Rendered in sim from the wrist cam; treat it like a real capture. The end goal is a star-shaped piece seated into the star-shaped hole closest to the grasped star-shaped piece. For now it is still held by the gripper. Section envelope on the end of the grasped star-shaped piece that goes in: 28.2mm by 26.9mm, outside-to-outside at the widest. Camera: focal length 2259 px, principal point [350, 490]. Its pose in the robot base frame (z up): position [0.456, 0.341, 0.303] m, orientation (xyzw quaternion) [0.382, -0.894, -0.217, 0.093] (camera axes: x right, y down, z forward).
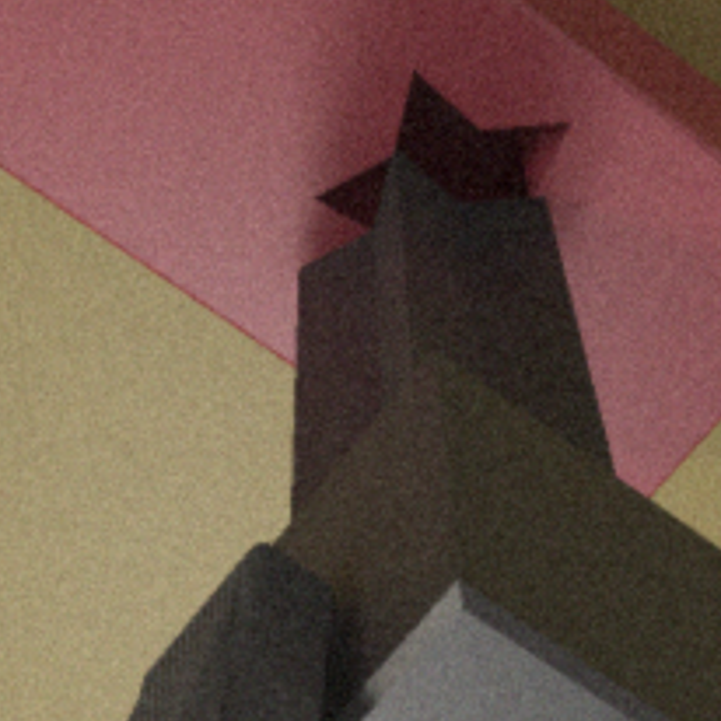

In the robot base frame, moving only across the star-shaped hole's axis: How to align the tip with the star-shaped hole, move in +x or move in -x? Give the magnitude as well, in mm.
4.4 mm +x

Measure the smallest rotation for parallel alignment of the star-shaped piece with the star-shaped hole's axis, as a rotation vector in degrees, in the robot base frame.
[-1, 0, 0]

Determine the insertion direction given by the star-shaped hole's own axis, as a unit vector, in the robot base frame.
[0.00, 0.00, -1.00]

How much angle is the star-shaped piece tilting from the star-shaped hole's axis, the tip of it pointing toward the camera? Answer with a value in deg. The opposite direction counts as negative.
-0.3

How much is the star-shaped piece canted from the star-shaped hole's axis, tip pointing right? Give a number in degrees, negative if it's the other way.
-0.5

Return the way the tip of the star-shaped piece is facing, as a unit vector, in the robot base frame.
[0.00, 0.01, -1.00]

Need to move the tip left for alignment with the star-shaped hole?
No

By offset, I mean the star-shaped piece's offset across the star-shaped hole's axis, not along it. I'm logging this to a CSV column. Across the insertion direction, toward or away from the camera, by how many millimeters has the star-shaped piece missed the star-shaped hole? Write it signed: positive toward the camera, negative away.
-7.8

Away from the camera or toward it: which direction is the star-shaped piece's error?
Away from the camera.
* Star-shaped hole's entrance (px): [453, 200]
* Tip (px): [432, 270]
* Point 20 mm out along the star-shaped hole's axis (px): [461, 268]
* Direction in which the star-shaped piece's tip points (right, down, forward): [-0.01, -0.45, 0.89]
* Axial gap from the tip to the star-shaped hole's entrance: 0.3 mm
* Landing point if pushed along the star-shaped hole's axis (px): [432, 269]
